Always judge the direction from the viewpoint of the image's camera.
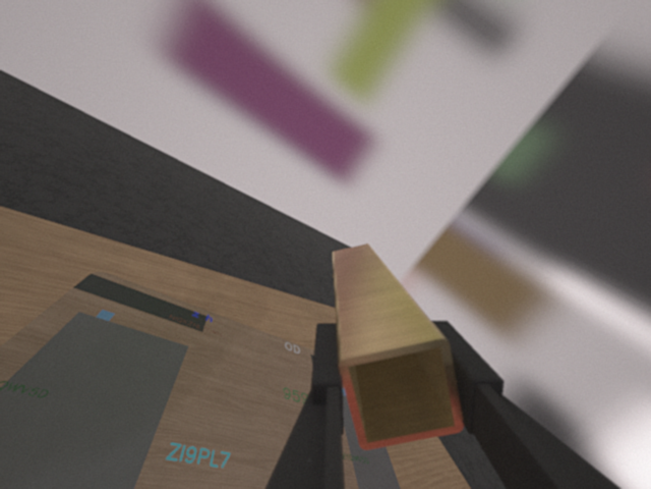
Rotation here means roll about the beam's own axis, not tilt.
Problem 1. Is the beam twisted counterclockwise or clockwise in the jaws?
counterclockwise
